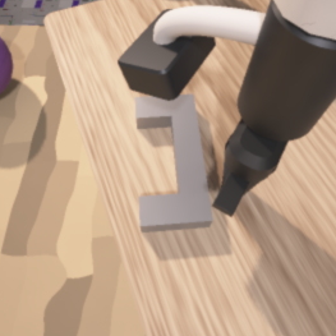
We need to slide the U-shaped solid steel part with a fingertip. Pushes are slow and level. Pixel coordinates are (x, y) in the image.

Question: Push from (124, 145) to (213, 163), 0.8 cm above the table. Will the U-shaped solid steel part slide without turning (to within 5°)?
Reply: No
